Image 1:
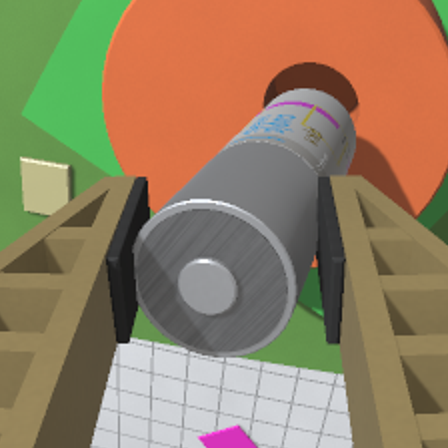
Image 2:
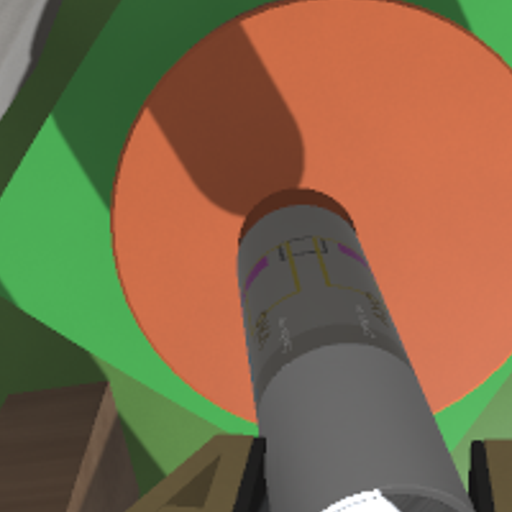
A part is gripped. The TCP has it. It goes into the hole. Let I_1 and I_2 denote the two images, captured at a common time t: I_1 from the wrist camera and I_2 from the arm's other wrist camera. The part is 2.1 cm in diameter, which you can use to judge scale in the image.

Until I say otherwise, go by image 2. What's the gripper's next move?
Swing the part's rear end 10 deg to the near side, pivoting on its tip. Move the part 1 mm to the far side. Then push it straight in.

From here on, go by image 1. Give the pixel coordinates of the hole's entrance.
(310, 108)

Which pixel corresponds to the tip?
(306, 137)

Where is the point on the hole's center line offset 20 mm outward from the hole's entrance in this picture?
(300, 145)

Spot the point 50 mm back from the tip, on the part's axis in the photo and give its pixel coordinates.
(249, 224)

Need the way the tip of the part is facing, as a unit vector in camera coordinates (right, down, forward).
[0.22, -0.33, 0.92]

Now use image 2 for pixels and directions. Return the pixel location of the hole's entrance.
(298, 246)

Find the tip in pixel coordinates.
(299, 262)

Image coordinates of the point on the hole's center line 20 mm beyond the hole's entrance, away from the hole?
(304, 280)

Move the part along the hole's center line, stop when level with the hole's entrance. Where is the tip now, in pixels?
(295, 240)

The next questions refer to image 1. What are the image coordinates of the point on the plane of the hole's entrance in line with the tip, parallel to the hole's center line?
(312, 112)
